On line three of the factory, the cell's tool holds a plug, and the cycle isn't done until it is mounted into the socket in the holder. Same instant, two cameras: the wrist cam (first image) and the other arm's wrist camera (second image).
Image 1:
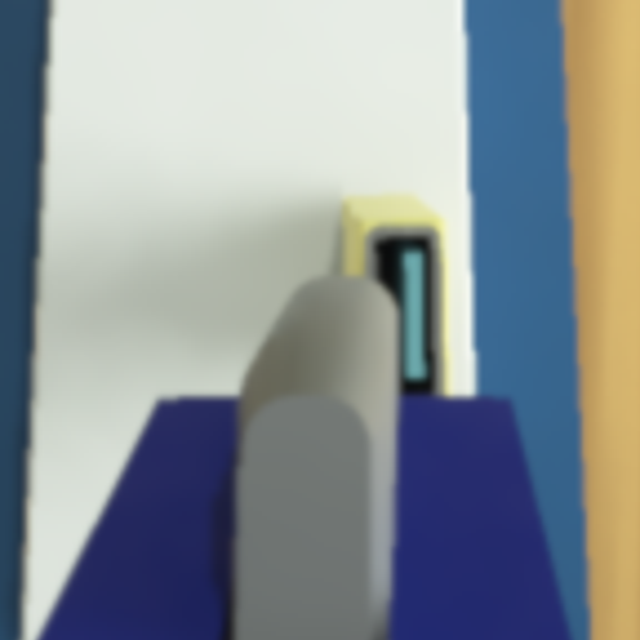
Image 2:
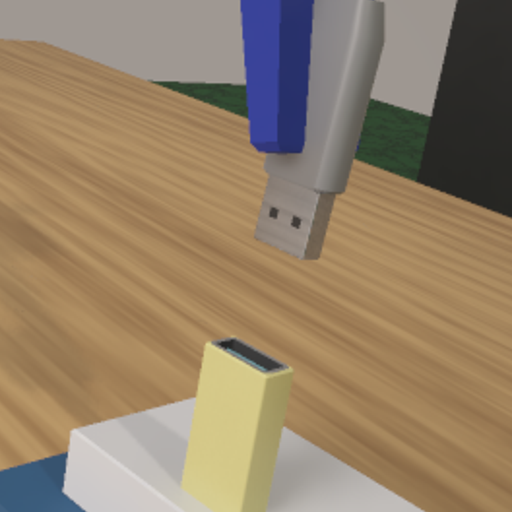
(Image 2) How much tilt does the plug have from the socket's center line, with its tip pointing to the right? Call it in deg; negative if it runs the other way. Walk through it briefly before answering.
Tip at (285, 248)
30 mm back along its center line: (328, 79)
If it were straight, that would be at (318, 78)
The difference has a component of 10.8 px to the right
At about 6.09 px/mm, that's 10.8 / 6.09 = 1.8 mm
Its rear end leans asin(1.8 / 30) = 3° that way, so its tip points to the left
=> -3

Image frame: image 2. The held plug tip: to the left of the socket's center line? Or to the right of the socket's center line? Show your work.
Tip at (285, 248), socket at (249, 354)
Gap along the axis ≈ 18.7 mm
Pushed straight in, it lands at (266, 347)
Its miss has a component of 15.8 px to the right
Scale that way ≈ 5.72 px/mm
Offset = 15.8 / 5.72 = 2.8 mm
=> right

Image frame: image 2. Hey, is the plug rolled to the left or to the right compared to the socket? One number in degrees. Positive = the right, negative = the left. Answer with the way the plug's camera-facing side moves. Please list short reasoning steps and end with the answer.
Across its tip, its midline runs from (261, 237) to (311, 260)
Matched to the socket, that would run from (260, 237) to (311, 260)
So it's rolled about 1° to the left
=> -1

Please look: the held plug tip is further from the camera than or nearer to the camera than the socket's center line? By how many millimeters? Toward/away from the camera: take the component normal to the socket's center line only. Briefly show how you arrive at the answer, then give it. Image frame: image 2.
Tip at (285, 248), socket at (249, 354)
Gap along the axis ≈ 18.7 mm
Pushed straight in, it lands at (266, 347)
Its miss has a component of 10.8 px further from the camera
Scale that way ≈ 2.16 px/mm
Offset = 10.8 / 2.16 = 5.0 mm
=> further, 5.0 mm

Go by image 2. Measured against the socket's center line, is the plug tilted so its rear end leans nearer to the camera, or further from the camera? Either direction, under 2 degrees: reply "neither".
further
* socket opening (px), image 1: (404, 316)
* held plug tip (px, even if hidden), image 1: (347, 372)
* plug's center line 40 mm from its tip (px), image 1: (310, 521)
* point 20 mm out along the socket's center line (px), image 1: (426, 356)
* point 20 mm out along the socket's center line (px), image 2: (269, 246)
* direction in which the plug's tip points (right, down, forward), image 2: [-0.21, 0.95, 0.22]
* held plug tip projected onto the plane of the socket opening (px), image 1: (337, 332)

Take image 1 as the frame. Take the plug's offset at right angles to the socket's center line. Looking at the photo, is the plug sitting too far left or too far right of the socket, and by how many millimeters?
Too far left, 5.6 mm

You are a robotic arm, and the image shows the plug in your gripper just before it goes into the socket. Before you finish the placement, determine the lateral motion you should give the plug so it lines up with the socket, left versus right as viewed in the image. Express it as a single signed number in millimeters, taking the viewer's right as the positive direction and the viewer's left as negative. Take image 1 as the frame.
+5.6 mm

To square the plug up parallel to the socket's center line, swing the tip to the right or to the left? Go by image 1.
left

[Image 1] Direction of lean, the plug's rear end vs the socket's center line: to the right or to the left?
left
